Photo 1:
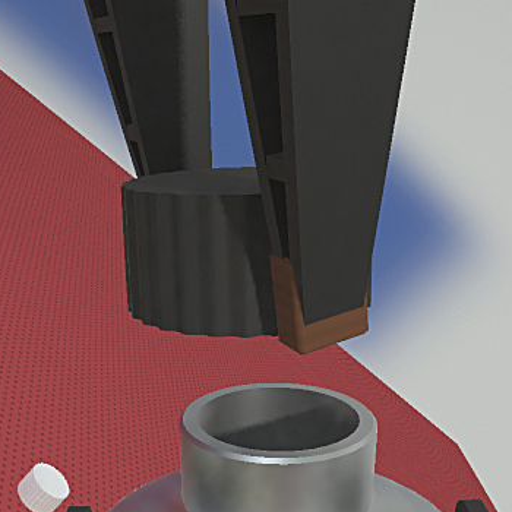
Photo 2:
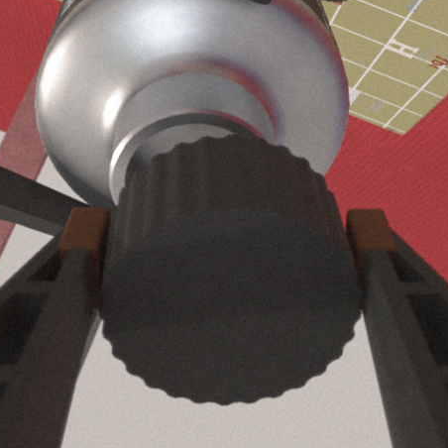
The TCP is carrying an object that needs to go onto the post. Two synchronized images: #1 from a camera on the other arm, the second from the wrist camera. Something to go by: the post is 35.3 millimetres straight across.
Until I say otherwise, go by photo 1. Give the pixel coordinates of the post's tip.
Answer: (278, 416)
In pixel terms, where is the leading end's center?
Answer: (249, 300)
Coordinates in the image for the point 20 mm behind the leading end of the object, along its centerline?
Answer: (247, 184)
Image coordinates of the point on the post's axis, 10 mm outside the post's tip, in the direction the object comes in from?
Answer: (279, 362)
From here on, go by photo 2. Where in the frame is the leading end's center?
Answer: (225, 234)
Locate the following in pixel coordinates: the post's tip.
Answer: (195, 184)
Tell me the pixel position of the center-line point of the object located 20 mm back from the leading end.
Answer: (231, 309)
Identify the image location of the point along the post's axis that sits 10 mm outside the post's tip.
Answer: (195, 213)
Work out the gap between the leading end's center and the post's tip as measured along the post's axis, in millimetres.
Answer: 20.2 mm
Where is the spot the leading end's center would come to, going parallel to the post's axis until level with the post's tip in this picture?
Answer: (221, 171)
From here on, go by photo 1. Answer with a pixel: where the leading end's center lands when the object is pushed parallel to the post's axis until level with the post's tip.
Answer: (248, 408)
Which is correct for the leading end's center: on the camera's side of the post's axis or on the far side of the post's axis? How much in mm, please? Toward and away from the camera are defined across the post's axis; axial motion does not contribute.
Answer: far side, 3.3 mm
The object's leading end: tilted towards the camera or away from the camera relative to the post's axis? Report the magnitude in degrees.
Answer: away, 1 degree
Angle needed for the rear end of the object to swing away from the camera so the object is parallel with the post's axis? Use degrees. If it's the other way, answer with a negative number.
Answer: 1
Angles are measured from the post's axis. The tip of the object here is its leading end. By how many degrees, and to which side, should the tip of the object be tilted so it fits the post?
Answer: 2° to the left
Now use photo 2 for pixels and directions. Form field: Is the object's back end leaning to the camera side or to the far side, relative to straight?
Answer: The back end leans 2° to the camera side.
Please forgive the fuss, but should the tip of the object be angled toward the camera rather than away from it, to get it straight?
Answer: Yes
